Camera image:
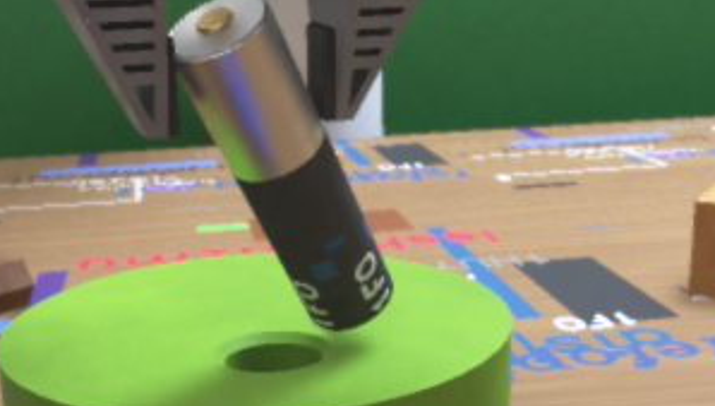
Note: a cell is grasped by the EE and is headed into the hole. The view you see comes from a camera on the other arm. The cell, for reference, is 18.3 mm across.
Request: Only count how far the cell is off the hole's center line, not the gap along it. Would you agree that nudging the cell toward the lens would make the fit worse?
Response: No
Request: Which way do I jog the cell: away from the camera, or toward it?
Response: toward
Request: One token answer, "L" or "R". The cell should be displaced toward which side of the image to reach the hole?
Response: L
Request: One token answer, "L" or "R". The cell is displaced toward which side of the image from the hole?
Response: R
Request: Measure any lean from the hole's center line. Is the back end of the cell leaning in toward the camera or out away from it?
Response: toward
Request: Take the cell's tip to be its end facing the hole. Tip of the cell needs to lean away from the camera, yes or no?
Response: No
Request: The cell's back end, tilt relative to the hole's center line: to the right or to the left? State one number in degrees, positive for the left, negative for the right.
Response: 19.0
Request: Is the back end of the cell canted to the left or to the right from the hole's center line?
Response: Left
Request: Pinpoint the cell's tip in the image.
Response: (350,298)
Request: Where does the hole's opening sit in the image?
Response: (272,350)
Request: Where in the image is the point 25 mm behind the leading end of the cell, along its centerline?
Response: (306,207)
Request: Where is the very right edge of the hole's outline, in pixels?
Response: (322,348)
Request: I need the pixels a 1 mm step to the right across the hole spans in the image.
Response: 5.0
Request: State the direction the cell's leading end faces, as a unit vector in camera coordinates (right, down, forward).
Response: [0.33, 0.65, 0.69]
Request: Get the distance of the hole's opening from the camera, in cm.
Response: 21.5 cm
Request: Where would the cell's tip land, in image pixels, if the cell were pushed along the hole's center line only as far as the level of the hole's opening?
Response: (352,338)
